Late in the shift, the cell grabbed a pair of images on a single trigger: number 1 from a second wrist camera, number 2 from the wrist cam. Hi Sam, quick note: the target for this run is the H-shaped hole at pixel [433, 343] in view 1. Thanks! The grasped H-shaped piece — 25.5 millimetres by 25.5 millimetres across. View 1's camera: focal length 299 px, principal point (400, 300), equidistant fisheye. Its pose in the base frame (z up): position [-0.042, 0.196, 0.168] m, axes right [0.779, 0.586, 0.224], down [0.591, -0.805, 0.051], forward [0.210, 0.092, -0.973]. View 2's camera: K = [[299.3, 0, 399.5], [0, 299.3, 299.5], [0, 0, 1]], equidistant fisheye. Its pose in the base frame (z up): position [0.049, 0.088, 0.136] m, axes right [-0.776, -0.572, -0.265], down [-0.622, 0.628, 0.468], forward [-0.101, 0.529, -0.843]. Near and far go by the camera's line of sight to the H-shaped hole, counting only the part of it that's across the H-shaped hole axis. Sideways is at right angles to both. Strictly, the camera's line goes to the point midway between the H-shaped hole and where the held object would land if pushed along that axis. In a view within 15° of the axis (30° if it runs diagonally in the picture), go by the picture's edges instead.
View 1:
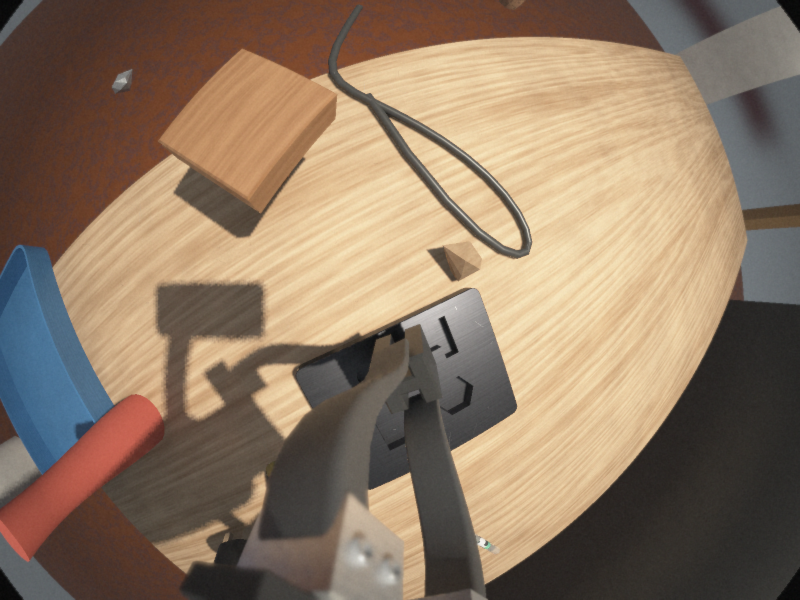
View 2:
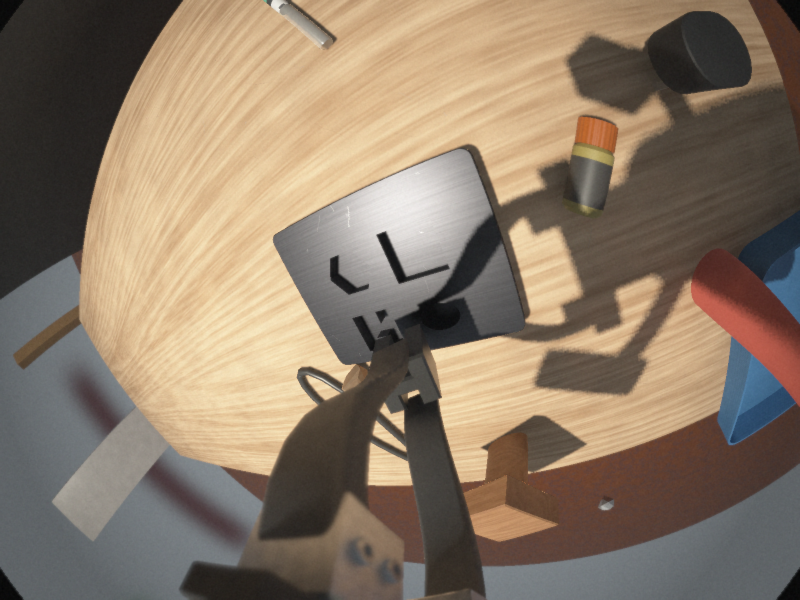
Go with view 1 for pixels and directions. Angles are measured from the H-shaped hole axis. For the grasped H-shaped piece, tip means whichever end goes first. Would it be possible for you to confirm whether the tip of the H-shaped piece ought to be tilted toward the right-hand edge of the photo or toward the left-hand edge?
It ought to be tilted toward the left-hand edge.
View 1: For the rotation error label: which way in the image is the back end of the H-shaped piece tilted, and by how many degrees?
Left, 14°
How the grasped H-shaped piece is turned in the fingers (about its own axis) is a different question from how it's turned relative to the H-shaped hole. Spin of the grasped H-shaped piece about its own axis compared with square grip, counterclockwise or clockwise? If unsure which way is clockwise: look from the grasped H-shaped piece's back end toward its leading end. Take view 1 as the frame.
Clockwise
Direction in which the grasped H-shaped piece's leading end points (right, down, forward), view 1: [0.02, -0.28, 0.96]
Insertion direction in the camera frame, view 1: [-0.22, -0.05, 0.97]
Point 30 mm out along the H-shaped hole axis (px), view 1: (452, 354)
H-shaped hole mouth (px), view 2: (378, 331)
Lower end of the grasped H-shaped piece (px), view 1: (406, 350)
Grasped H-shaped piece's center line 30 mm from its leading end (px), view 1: (406, 378)
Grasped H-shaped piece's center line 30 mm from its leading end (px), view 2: (406, 378)
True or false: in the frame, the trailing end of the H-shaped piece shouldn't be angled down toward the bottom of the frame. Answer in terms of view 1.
True
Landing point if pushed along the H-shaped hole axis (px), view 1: (400, 345)
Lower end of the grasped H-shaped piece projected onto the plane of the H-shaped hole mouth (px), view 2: (412, 336)
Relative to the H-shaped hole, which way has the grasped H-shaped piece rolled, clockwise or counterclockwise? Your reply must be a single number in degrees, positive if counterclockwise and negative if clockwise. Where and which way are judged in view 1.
0
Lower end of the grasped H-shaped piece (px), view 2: (406, 350)
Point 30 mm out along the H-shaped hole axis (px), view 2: (360, 362)
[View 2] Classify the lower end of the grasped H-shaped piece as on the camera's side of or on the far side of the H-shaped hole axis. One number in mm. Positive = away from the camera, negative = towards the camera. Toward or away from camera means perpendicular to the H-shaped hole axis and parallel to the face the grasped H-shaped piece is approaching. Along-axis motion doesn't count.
-8.2
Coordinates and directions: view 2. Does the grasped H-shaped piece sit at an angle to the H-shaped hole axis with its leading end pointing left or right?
Left
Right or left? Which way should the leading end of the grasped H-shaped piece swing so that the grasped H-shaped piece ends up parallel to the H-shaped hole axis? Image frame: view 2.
Right
